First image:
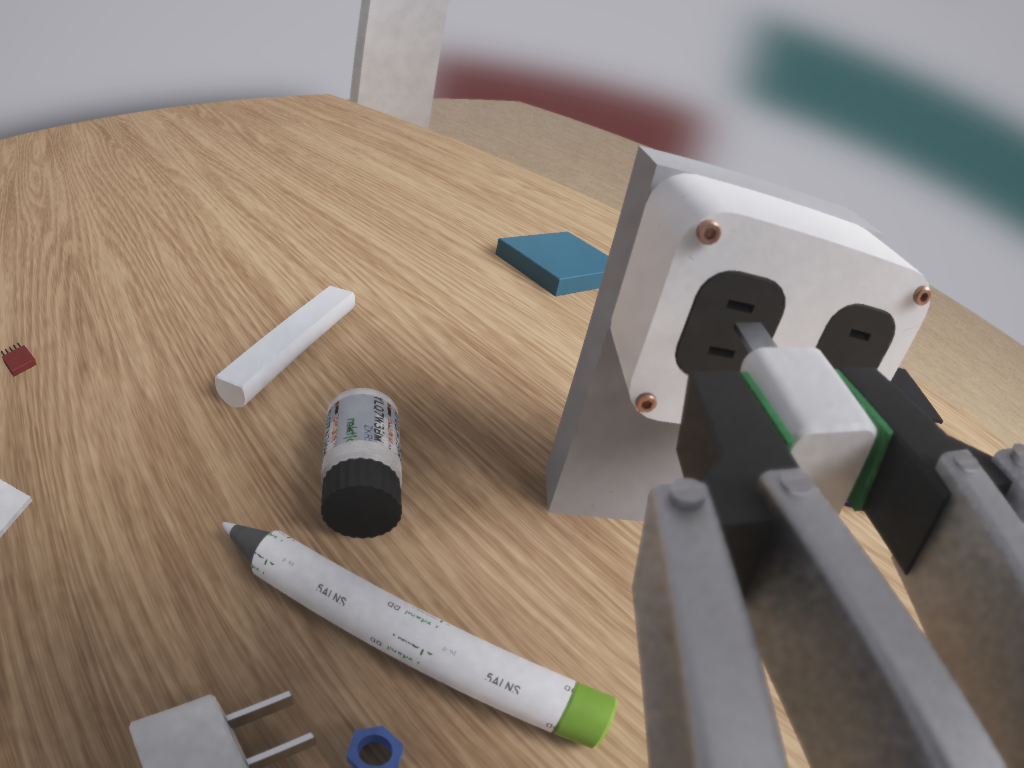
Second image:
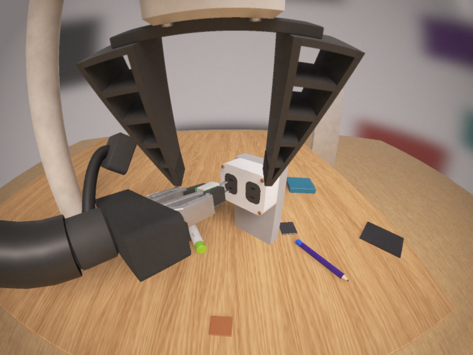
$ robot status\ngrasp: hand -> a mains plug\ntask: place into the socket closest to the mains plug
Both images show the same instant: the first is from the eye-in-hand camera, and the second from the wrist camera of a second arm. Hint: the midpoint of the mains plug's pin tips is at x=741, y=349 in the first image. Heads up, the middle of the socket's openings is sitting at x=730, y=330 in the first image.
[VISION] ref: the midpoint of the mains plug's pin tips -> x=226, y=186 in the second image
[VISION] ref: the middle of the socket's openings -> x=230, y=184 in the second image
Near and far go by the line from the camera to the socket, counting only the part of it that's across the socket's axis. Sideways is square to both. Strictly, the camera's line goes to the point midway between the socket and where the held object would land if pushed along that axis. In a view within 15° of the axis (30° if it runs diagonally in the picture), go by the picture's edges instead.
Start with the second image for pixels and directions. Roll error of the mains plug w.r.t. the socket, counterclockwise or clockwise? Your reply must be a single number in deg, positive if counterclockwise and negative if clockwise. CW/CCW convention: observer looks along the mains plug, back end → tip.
12
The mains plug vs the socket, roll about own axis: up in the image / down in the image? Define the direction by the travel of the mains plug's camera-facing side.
up
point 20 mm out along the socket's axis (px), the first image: x=760, y=379
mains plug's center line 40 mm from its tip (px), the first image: x=811, y=474
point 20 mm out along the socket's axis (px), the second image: x=220, y=189
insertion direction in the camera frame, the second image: [0.66, -0.33, 0.67]
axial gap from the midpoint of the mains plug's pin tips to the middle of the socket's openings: 8.0 mm
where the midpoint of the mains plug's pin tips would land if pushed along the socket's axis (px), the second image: x=230, y=184
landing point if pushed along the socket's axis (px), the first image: x=730, y=331
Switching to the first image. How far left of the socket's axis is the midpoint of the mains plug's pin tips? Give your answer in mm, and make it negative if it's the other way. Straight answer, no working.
0.2
